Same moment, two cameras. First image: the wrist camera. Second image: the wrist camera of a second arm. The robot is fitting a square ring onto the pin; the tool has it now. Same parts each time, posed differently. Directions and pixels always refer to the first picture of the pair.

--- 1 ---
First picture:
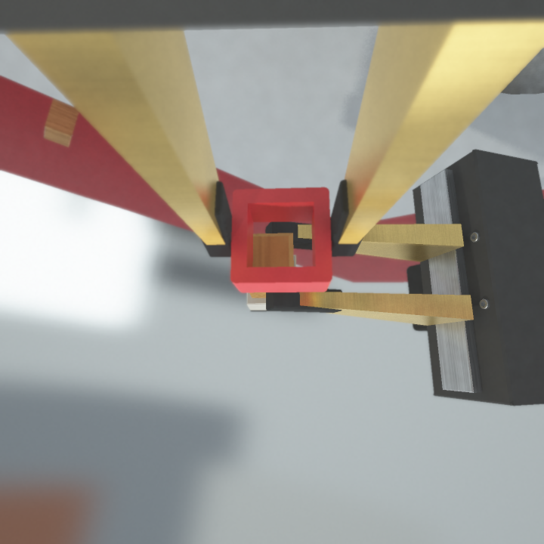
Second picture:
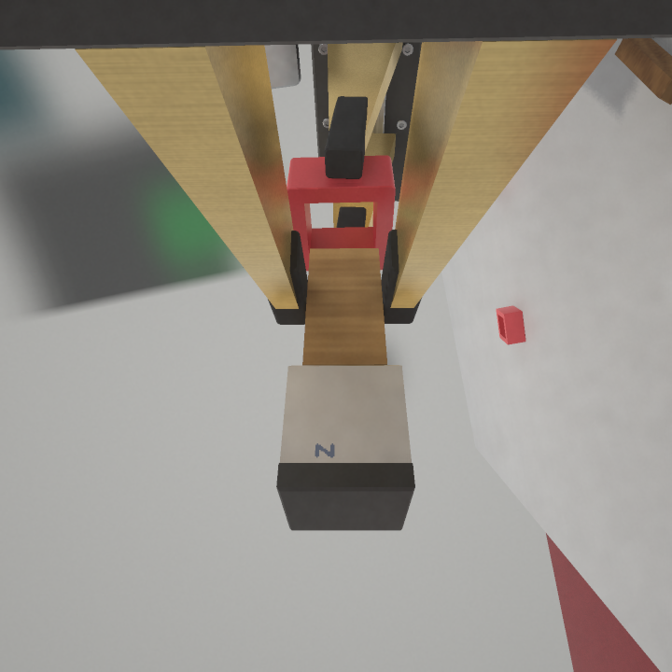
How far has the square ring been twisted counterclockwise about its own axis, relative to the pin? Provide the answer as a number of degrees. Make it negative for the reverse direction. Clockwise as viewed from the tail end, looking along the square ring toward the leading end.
-0.7
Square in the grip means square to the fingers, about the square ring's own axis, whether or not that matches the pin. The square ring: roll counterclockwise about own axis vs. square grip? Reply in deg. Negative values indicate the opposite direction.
0.0
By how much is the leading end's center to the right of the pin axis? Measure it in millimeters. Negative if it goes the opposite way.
6
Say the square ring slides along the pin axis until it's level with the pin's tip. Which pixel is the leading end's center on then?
[282, 257]

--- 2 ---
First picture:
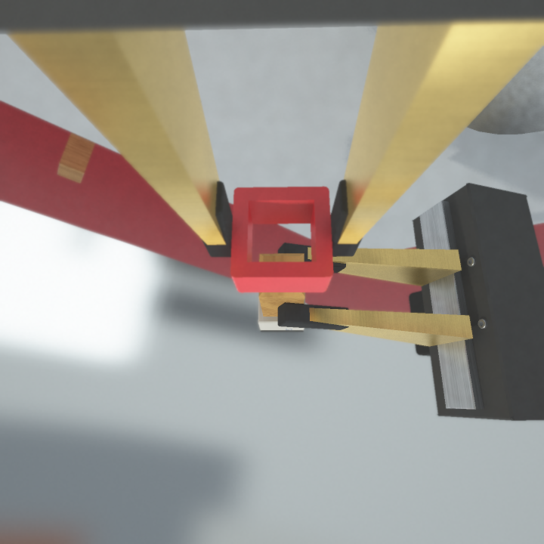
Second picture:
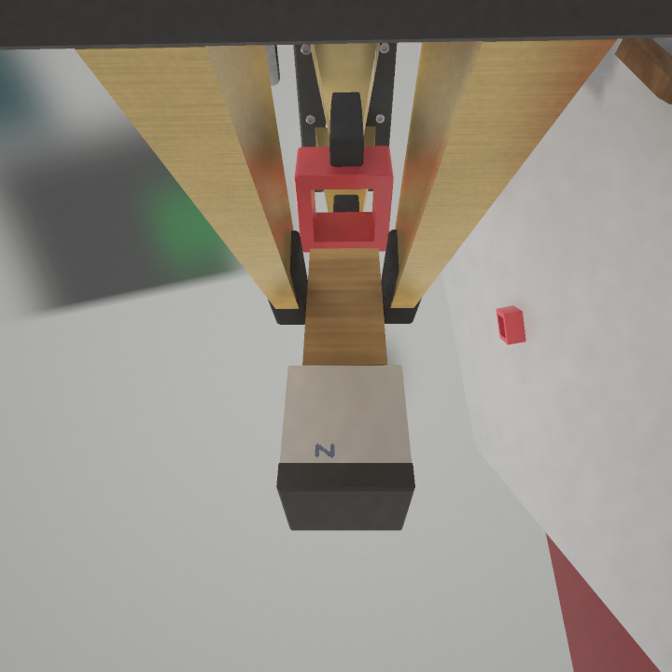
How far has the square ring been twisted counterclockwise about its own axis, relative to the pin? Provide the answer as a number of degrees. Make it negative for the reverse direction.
0.0
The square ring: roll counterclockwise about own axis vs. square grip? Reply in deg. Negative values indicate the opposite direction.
0.0
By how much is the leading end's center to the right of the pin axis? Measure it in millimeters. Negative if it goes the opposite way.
0
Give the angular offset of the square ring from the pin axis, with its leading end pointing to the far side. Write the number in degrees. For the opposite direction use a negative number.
0.0
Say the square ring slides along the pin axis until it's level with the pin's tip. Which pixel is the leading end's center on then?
[281, 273]

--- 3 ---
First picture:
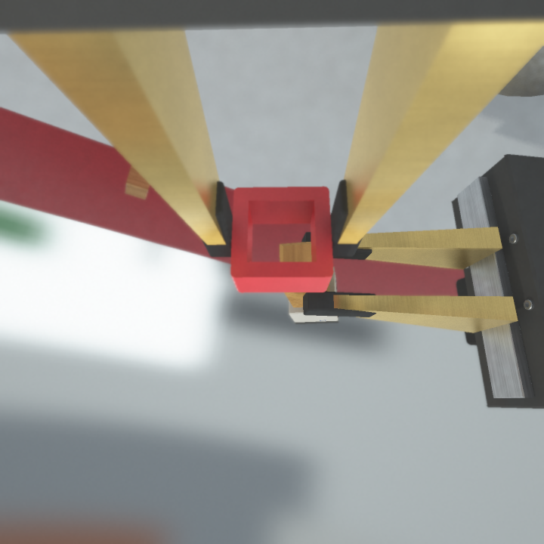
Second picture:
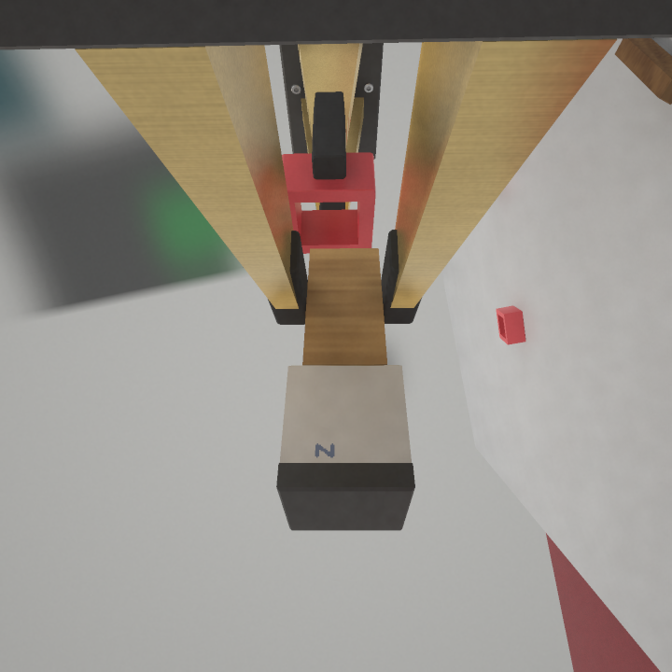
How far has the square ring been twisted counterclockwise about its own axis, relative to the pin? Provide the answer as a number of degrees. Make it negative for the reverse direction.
0.0
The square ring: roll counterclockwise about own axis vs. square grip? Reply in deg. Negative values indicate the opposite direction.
0.0
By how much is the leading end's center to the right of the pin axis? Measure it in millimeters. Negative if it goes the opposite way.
-6
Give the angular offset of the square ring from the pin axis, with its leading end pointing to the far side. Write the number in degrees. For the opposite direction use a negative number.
3.8
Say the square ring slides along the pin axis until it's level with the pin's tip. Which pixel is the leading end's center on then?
[292, 274]

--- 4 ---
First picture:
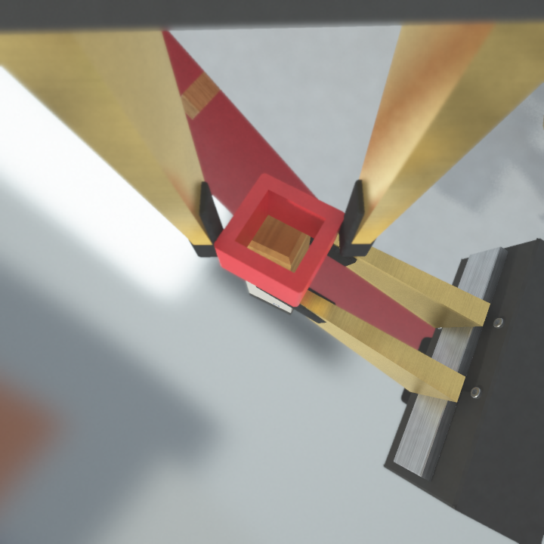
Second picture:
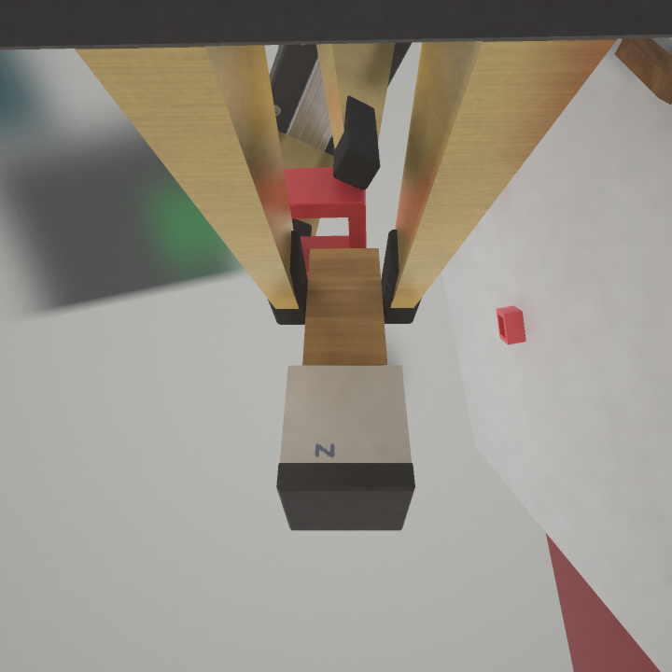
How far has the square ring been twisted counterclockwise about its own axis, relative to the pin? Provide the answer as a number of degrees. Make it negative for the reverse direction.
-2.6
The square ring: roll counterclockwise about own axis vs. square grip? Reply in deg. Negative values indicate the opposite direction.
-29.4
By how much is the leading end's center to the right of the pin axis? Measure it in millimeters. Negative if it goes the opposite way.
0
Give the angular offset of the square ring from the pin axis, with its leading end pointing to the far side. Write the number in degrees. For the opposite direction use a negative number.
-0.8
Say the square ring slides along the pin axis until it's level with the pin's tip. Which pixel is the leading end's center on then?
[279, 256]
